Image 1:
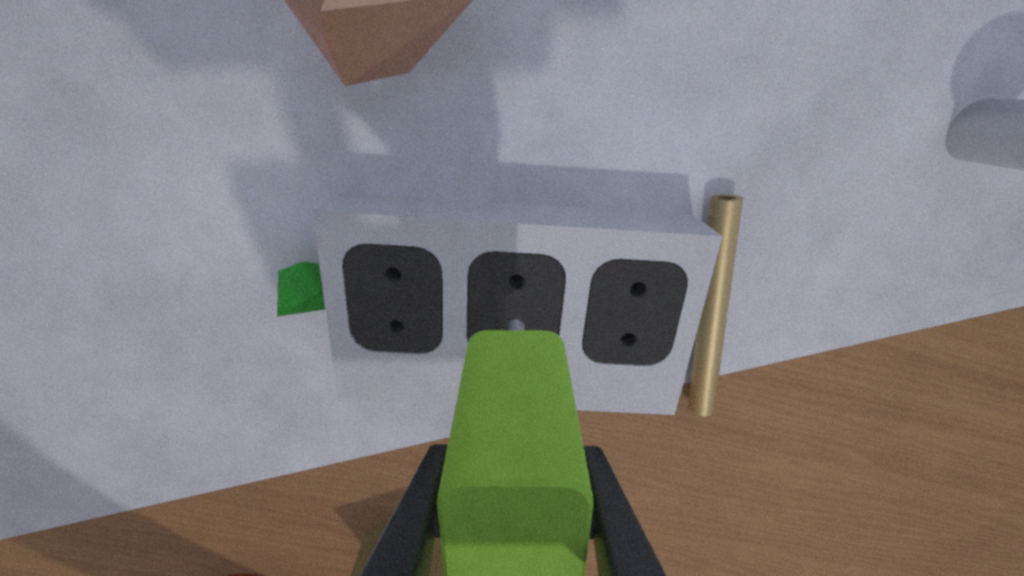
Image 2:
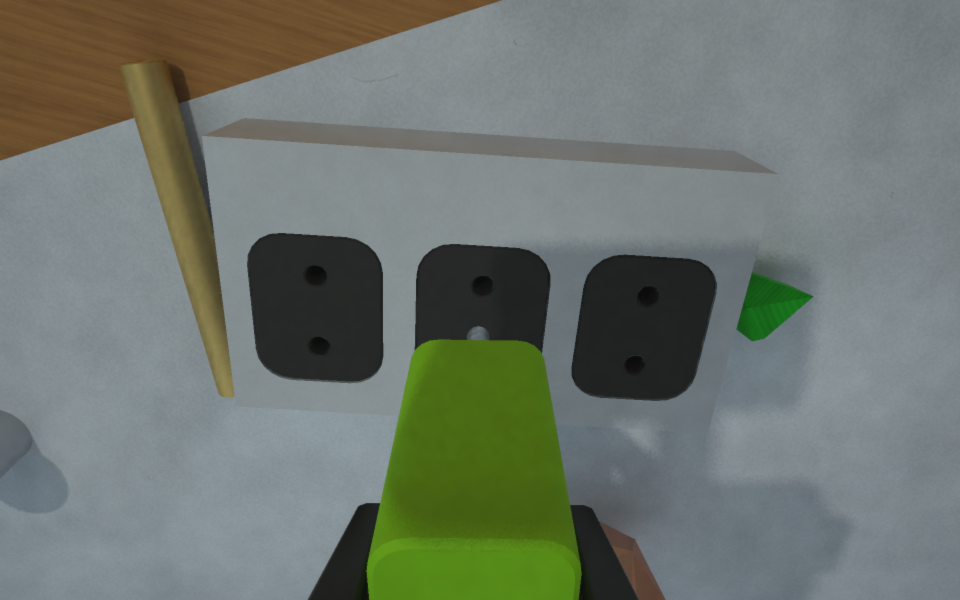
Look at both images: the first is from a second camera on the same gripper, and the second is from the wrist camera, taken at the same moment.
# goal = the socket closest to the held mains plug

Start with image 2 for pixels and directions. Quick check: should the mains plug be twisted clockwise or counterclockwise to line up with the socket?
clockwise

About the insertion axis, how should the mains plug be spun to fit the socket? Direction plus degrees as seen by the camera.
CW 3°

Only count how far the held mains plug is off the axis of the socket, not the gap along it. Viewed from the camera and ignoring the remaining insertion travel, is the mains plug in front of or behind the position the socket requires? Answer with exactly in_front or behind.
in_front
